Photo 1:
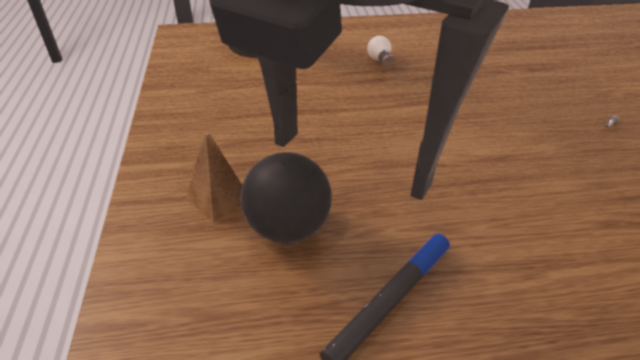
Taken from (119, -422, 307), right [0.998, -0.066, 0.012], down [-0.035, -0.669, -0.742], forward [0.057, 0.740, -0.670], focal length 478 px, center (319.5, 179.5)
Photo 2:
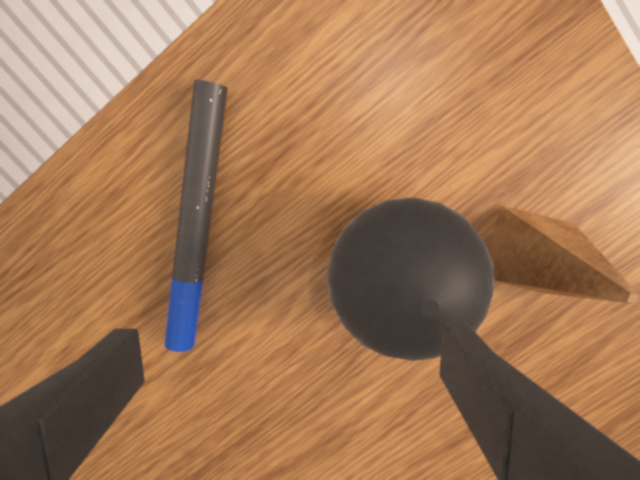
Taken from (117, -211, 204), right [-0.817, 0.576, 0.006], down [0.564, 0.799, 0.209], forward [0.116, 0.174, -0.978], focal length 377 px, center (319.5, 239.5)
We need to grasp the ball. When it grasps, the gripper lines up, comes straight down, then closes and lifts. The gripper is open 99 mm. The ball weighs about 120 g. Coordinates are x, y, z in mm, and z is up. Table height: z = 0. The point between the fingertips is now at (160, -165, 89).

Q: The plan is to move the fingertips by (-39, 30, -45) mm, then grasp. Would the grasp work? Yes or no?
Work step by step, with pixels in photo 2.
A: Open fingertips: (298, 309) and (517, 304)
Their height above the table: 44 mm
Way in: clear.
The fingers overlap it by 29 mm from their tips.
Width at the pads: 70 mm
Once gripped, the pads press on it about 15° from head-on.
Weight: about 120 g
Center of mass: (406, 277), 12 mm horizontally from the middle of where it's gripped
The pads can hold that.
Answer: Yes

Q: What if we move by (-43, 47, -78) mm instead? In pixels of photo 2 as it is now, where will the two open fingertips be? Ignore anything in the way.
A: (325, 305) and (508, 302)

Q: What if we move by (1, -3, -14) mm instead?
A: (151, 333) and (421, 328)

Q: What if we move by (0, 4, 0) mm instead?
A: (149, 364) and (446, 358)

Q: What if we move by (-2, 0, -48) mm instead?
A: (194, 299) and (411, 295)

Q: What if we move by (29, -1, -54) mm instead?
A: (145, 329) and (351, 325)

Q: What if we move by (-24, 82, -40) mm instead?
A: (335, 415) and (547, 411)

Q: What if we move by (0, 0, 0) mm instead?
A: (142, 356) and (440, 350)
